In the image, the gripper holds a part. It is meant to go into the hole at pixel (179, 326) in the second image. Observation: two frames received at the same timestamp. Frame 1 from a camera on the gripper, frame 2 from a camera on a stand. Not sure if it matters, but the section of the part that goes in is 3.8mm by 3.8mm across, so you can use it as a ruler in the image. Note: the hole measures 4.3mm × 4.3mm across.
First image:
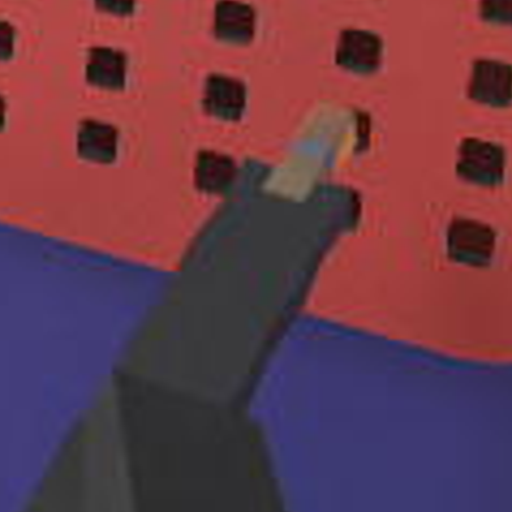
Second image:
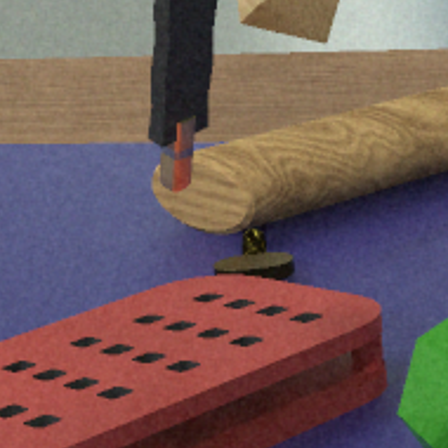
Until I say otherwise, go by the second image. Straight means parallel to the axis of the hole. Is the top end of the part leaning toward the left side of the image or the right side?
Right side

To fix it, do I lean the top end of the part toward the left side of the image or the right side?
Left side

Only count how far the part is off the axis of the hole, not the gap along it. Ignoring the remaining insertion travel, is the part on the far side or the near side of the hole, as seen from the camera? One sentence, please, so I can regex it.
It is on the far side.

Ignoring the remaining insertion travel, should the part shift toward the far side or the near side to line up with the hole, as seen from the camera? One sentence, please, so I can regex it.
It should shift toward the near side.

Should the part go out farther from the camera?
No

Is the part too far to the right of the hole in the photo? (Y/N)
Y

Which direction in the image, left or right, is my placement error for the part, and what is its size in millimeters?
Right, 2.3 mm

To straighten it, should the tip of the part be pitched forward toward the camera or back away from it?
The tip should be pitched forward toward the camera.

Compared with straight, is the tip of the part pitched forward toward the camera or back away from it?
The tip is pitched back away from the camera.

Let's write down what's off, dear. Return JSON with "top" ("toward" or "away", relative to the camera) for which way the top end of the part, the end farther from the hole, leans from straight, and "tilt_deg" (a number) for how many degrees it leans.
{"top": "toward", "tilt_deg": 23}
